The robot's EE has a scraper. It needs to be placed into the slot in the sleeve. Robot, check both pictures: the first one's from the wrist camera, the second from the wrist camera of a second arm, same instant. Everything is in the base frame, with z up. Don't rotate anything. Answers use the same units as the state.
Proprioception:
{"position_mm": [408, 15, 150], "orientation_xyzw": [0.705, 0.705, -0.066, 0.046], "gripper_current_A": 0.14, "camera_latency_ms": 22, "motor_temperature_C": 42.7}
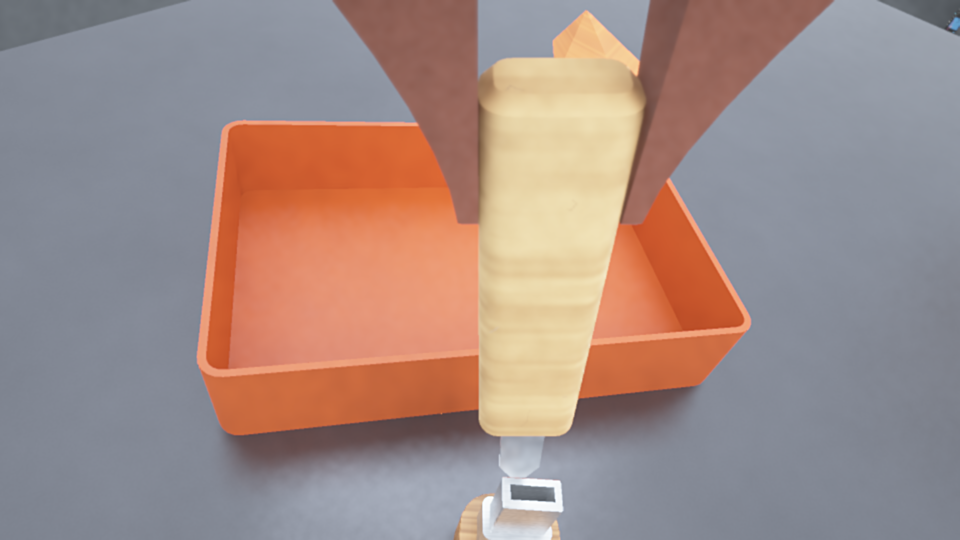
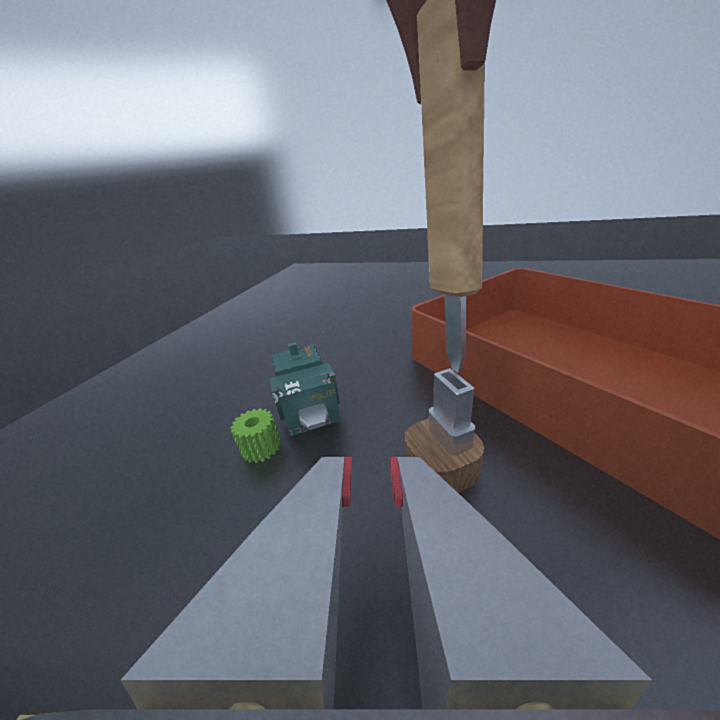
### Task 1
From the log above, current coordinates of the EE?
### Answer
[408, 15, 150]
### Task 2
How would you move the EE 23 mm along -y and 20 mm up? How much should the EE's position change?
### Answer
[0, -23, 20]
